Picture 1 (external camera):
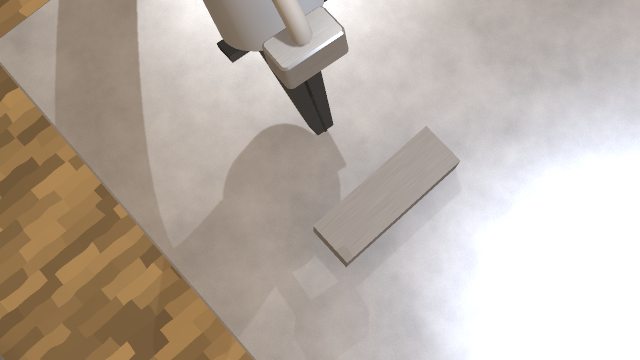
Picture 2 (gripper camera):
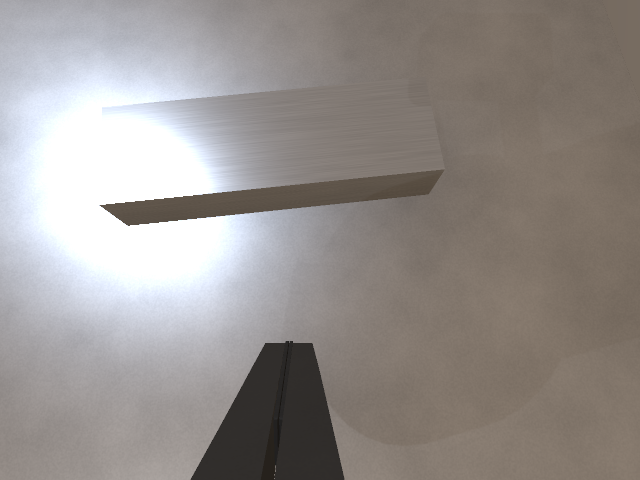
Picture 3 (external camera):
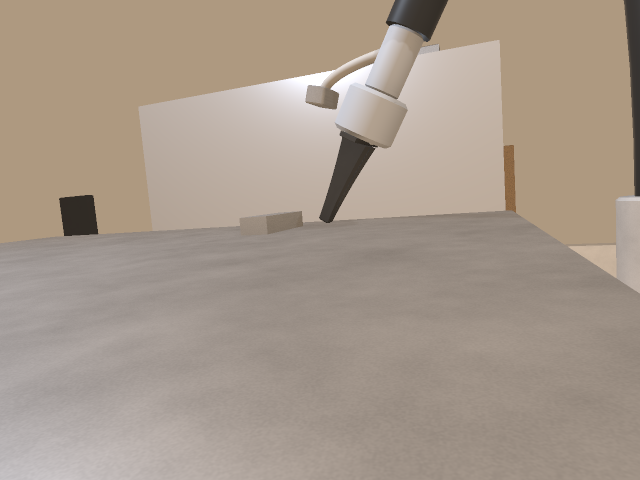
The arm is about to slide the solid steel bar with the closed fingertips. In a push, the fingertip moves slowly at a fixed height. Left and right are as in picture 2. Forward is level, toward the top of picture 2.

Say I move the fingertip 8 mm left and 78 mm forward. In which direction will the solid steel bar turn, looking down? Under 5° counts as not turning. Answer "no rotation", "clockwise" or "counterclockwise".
no rotation
